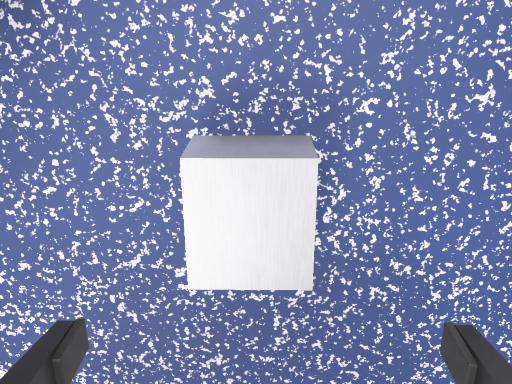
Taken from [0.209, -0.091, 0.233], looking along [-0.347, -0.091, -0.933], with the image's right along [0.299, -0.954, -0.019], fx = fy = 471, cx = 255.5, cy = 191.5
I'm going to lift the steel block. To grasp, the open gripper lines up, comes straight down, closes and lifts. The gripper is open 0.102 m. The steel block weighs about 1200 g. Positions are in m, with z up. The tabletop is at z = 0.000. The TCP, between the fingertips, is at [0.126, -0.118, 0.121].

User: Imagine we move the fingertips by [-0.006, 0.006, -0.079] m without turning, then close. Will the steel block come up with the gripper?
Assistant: No.

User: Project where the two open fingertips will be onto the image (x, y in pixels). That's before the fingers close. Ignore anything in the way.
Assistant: [133, 228] and [361, 230]
